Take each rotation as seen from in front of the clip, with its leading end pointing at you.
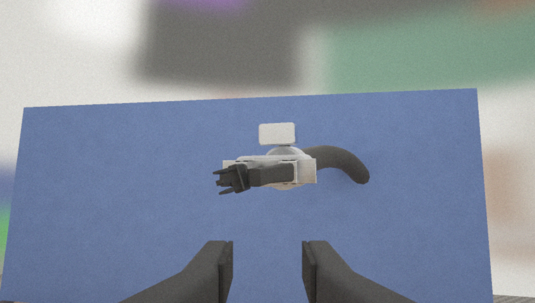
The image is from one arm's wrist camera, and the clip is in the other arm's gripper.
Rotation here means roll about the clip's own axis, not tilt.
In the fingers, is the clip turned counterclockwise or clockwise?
counterclockwise

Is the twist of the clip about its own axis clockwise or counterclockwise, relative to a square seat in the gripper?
counterclockwise
